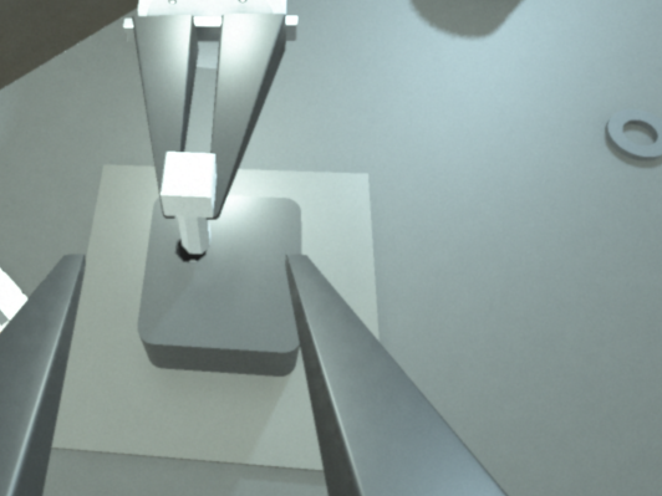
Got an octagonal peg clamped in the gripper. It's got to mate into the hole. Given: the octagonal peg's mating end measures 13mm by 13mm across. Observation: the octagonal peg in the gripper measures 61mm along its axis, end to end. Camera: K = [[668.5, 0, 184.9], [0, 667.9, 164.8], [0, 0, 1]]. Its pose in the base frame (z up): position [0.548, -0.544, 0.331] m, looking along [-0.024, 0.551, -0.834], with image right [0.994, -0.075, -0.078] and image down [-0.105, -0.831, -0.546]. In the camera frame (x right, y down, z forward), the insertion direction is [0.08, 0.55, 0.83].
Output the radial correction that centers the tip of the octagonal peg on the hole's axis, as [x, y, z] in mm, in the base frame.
[-3.1, 0.8, 0.0]
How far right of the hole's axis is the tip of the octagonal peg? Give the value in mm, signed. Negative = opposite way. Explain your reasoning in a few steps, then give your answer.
Tip at (196,241), hole at (191,248)
Gap along the axis ≈ 8.1 mm
Pushed straight in, it lands at (197,249)
Its miss has a component of 6.5 px right
Scale that way ≈ 2.09 px/mm
Offset = 6.5 / 2.09 = 3.1 mm
=> 3.1
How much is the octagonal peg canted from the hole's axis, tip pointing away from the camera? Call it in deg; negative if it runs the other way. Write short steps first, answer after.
If it were straight, the octagonal peg would be seen about 27° from end-on
It's seen about 26° from end-on
Its back end leans 27 - 26 = 1° towards the camera, so its tip points away from the camera
=> 1
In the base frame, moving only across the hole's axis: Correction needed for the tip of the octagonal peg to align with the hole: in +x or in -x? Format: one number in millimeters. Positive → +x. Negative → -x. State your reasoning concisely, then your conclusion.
Move right ≈ -3.1 mm, along [1.00, 0.05, 0.00]
Move away from the camera ≈ 1.0 mm, along [-0.05, 1.00, 0.00]
x: -3.1 × 1.0 + 1.0 × -0.05 = -3.2 mm
=> -3.2
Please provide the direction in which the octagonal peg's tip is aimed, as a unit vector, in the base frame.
[-0.01, 0.01, -1.00]
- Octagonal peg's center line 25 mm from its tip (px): (193,216)
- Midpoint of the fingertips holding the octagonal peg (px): (190,217)
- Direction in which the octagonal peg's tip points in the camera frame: [0.07, 0.54, 0.84]
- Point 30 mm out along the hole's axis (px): (186,218)
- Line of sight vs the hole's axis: 26°
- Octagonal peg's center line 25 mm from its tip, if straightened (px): (193,215)
